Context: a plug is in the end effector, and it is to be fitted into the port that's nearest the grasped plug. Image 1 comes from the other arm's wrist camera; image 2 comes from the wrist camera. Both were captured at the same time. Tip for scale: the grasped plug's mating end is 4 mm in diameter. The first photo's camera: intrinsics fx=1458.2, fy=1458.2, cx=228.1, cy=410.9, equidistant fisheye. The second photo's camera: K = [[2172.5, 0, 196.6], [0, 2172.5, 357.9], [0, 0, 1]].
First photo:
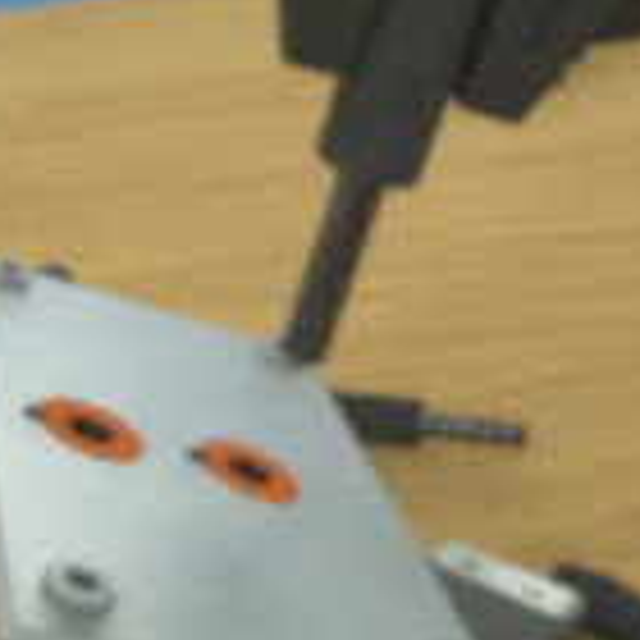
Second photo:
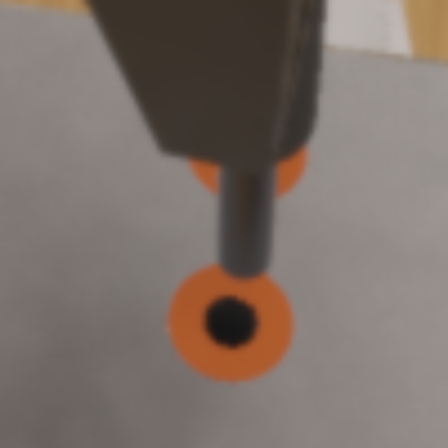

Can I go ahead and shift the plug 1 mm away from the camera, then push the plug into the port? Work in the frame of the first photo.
Not yet. Swing the plug's back end 6 degrees right and 10 degrees away from the camera, pivoting on its leading end. Then make that move, and push it straight in.
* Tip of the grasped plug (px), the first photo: (301, 357)
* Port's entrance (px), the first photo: (249, 471)
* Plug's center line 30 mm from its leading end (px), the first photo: (417, 19)
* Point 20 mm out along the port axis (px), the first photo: (348, 266)
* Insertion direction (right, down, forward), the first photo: [-0.39, 0.84, 0.38]
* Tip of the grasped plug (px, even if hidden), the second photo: (244, 260)
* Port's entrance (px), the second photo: (231, 322)
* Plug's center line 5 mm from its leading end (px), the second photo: (245, 222)
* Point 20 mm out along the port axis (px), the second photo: (267, 224)
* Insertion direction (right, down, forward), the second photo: [-0.11, 0.32, 0.94]
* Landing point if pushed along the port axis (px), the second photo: (224, 314)
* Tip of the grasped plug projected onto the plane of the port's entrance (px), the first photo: (244, 473)
